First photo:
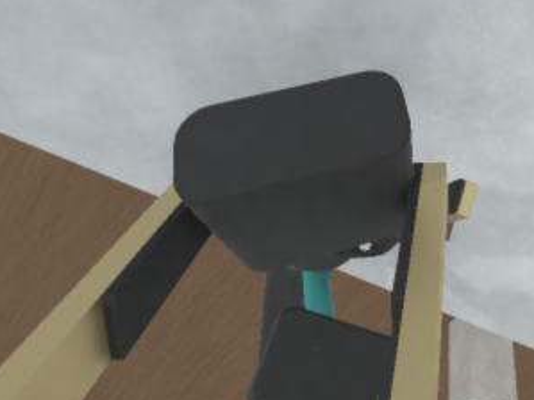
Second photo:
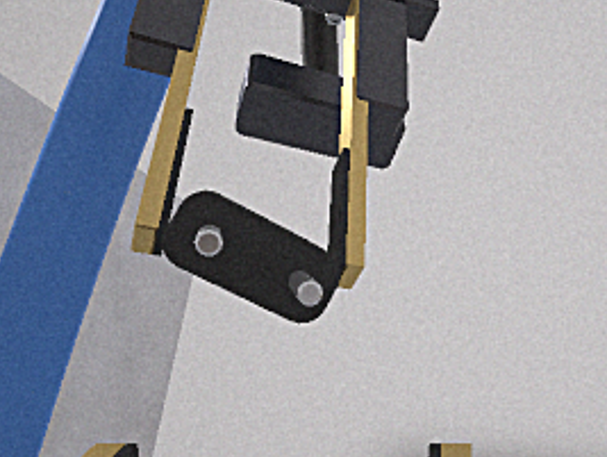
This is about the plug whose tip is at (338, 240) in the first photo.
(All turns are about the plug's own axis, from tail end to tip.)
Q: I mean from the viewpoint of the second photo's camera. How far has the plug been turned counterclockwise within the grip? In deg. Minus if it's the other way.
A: -16.5

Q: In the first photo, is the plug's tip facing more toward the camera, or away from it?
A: away

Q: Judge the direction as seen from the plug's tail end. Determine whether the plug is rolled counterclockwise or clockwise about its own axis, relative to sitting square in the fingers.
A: counterclockwise
